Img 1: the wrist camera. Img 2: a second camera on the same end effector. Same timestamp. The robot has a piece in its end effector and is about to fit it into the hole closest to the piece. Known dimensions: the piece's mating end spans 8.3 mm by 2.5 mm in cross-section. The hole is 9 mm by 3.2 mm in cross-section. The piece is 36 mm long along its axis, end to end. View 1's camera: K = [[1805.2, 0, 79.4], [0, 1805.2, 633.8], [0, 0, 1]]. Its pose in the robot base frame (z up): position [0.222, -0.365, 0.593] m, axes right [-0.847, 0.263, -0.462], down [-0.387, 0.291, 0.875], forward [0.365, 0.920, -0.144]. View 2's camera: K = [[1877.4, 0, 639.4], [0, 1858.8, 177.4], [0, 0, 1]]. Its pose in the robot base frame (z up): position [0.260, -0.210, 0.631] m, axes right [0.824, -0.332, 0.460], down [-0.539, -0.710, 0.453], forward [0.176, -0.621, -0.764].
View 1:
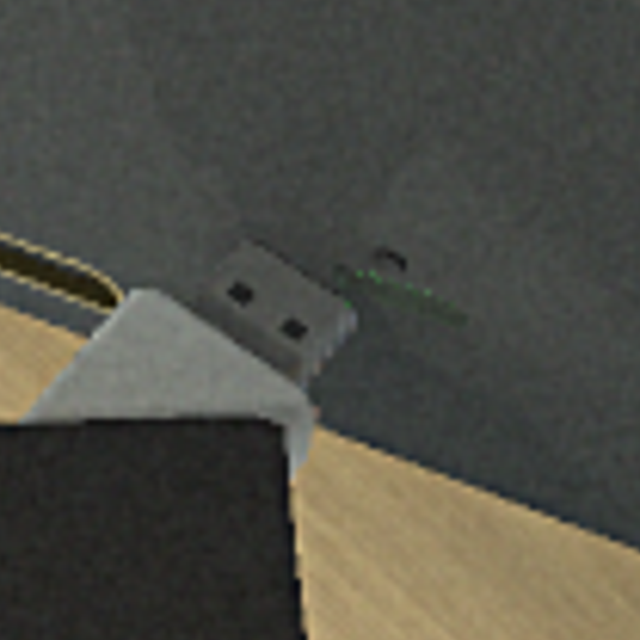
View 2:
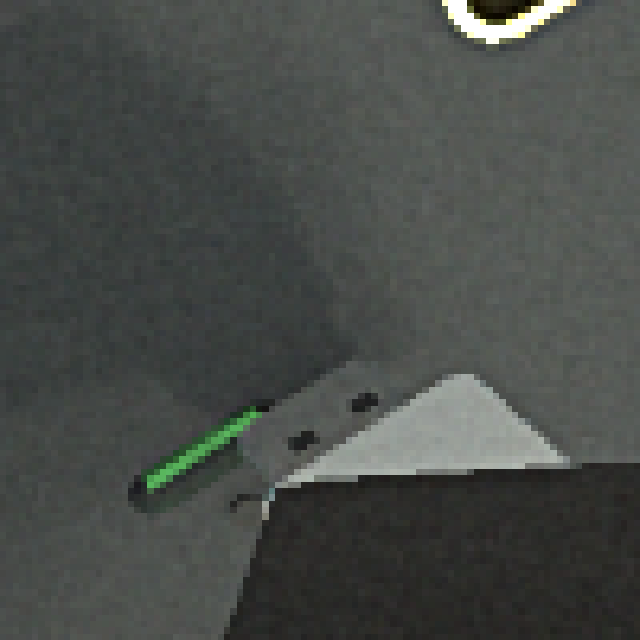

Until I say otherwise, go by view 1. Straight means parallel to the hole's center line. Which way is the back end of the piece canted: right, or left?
It's canted left.
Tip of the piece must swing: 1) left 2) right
1
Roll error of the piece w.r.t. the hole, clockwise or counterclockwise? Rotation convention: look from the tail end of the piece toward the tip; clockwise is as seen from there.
Clockwise
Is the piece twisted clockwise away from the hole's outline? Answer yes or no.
Yes
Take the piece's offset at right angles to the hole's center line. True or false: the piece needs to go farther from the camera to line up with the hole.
False
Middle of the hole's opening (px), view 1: (398, 296)
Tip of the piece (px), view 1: (301, 280)
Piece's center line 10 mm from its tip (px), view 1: (194, 407)
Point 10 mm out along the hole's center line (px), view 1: (318, 451)
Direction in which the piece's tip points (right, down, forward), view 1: [0.62, -0.75, 0.22]
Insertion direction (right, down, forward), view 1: [0.46, -0.88, 0.14]
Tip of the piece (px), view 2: (304, 403)
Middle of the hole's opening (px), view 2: (207, 458)
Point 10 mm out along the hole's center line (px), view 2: (267, 576)
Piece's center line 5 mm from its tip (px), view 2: (356, 456)
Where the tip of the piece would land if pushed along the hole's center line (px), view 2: (299, 394)
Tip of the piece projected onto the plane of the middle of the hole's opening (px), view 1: (308, 267)
